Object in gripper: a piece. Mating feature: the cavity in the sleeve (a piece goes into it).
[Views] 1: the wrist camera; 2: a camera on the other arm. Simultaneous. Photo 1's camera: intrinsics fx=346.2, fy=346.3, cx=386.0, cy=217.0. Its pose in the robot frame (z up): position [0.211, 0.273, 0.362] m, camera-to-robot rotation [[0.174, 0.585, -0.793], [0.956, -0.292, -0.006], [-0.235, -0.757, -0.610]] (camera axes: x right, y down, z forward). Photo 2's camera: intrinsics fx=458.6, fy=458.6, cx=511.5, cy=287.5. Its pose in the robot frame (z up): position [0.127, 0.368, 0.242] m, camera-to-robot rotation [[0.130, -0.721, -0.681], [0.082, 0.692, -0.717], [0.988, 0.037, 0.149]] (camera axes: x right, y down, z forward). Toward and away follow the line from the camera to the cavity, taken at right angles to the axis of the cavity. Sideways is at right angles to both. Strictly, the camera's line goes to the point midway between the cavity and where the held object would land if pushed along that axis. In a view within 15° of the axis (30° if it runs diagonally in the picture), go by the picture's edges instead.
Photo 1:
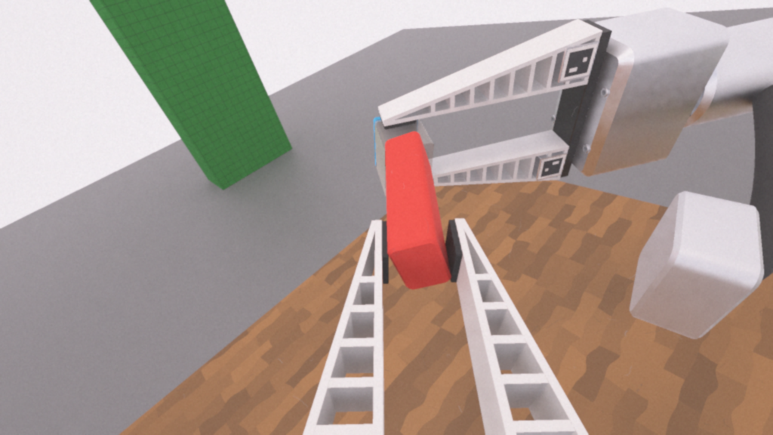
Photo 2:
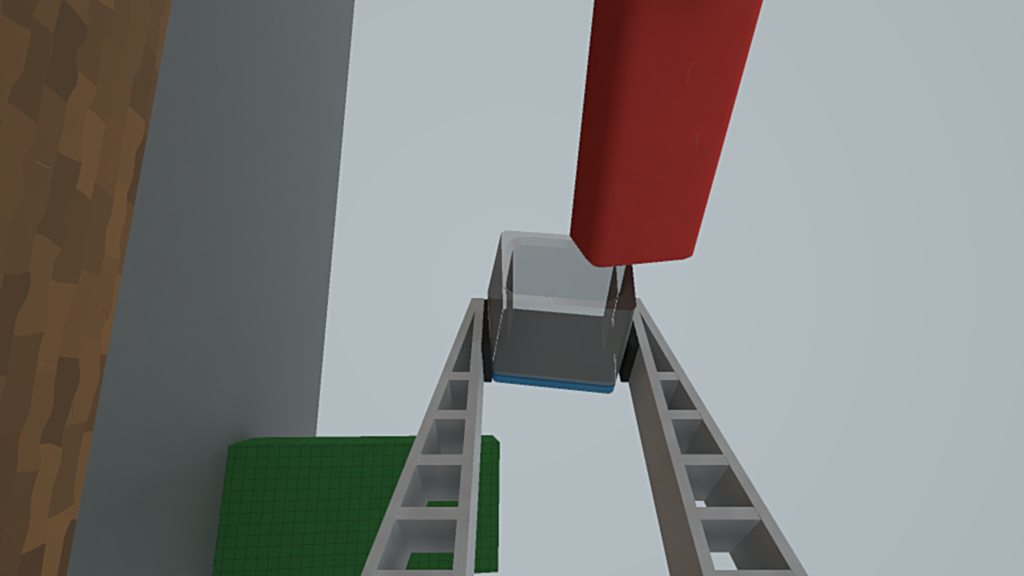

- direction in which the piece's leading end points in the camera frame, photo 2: [-0.03, 0.84, 0.55]
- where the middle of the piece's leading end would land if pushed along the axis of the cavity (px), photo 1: x=405, y=149
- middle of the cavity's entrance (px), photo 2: x=562, y=266
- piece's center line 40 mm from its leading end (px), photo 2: x=666, y=45
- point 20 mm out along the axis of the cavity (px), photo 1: x=419, y=197
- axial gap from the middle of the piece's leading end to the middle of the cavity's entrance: 5.5 mm
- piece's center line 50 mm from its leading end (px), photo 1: x=417, y=232
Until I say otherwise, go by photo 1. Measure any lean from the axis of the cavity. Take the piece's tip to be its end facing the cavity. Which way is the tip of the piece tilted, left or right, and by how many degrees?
Right, 10 degrees
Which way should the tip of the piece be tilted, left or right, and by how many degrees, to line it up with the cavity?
Left, 10 degrees
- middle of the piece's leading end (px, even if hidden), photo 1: x=408, y=155
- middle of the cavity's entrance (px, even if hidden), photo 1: x=408, y=172
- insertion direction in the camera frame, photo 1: [-0.20, -0.68, 0.70]
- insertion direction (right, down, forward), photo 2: [0.00, 0.72, 0.69]
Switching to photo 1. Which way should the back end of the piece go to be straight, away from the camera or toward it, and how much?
Away from the camera, 4 degrees.
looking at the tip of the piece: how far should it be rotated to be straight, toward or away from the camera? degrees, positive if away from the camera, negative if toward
-4°
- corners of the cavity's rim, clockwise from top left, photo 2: x=513, y=239, x=616, y=246, x=619, y=298, x=503, y=288
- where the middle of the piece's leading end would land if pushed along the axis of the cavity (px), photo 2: x=624, y=265
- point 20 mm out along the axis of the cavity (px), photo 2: x=570, y=191
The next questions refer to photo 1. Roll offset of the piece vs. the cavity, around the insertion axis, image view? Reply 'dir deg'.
ccw 20
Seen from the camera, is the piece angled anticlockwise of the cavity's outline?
Yes
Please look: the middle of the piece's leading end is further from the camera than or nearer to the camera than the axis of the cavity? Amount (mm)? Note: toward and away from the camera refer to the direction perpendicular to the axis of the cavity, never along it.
nearer, 13.9 mm
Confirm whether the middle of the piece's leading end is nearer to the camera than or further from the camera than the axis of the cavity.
nearer
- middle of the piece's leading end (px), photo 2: x=628, y=247
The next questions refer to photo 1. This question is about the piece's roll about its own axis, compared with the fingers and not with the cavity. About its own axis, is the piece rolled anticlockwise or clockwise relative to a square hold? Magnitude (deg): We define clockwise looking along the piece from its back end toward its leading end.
anticlockwise, 20 degrees
